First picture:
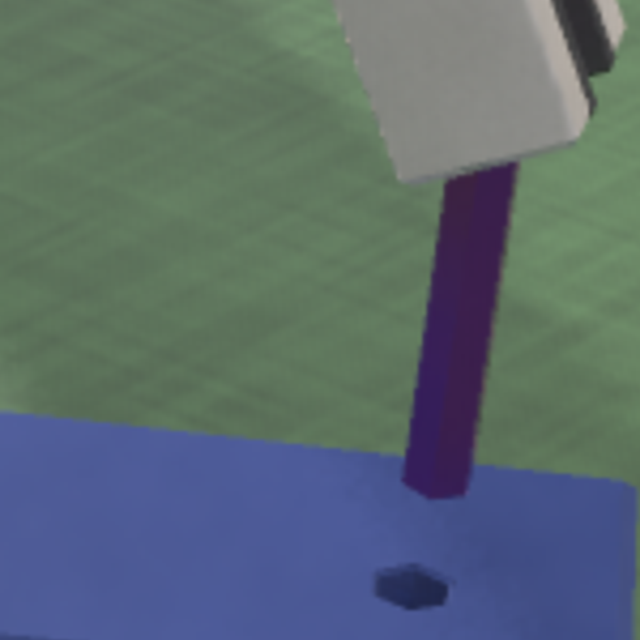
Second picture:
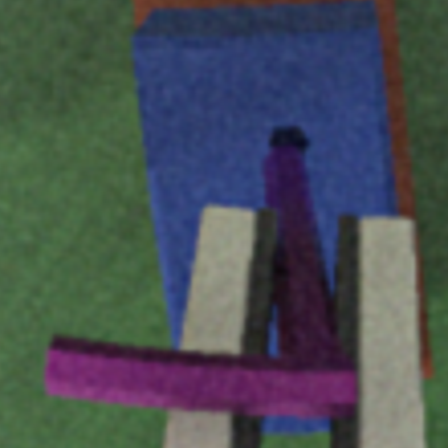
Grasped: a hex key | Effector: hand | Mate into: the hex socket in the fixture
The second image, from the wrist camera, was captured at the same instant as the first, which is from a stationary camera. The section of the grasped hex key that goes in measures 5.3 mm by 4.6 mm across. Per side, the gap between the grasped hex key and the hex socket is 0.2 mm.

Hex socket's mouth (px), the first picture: [413, 586]
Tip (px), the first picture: [436, 482]
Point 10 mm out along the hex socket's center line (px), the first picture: [428, 465]
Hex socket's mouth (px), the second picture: [289, 144]
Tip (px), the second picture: [284, 161]
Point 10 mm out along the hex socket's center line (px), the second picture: [286, 170]
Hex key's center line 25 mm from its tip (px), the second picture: [294, 236]
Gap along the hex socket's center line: 0.85 cm
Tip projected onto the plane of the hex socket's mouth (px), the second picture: [286, 139]
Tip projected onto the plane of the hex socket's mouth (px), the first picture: [423, 585]

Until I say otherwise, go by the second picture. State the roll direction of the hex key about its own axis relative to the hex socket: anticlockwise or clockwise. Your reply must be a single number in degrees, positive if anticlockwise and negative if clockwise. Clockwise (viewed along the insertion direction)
-8

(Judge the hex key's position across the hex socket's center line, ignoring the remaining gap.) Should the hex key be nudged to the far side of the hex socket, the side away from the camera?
Yes

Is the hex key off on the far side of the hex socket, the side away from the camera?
No

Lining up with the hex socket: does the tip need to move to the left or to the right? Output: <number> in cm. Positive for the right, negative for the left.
0.05

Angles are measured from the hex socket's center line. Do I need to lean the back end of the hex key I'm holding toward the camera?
No.

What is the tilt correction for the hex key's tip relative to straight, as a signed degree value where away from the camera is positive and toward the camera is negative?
-2°

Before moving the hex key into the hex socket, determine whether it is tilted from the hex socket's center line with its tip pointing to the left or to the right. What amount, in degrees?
5° left

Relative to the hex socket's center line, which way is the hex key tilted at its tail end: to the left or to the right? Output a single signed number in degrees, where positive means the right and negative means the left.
5
